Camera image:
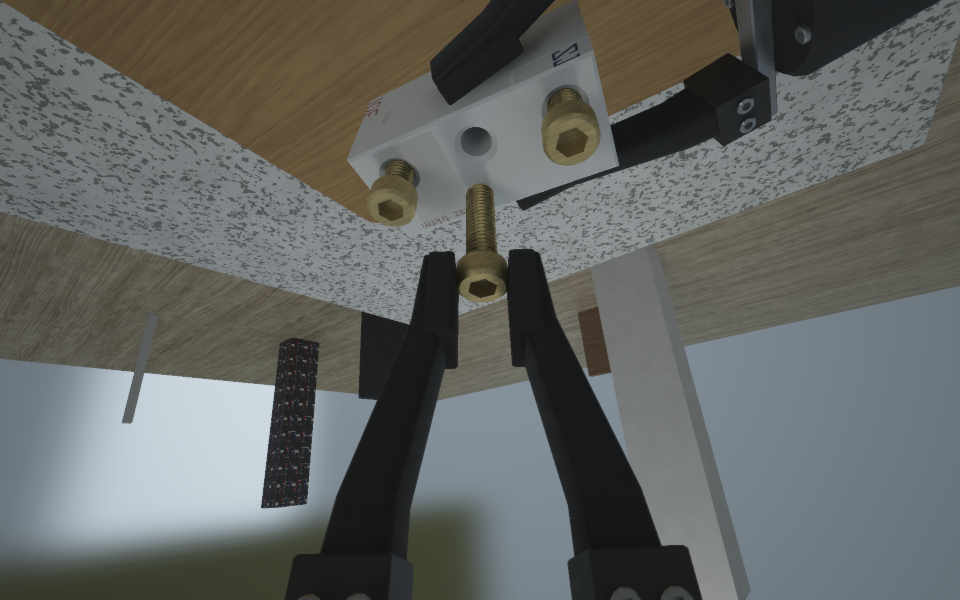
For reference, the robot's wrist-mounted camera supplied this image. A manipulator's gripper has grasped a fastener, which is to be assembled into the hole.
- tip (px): (479, 194)
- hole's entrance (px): (476, 145)
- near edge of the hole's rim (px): (476, 130)
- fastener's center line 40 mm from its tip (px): (482, 282)
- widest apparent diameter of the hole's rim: 32 px
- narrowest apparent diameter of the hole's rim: 29 px
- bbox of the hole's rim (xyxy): [459, 130, 492, 159]
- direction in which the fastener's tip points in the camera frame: [-0.02, -0.80, 0.60]
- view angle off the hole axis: 31°
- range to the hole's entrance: 14.1 cm
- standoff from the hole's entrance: 0.0026 m
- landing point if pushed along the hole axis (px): (480, 189)

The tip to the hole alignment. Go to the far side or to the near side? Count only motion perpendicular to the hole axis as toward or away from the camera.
near side

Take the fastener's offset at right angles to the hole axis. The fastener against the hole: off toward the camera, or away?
away
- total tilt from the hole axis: 3°
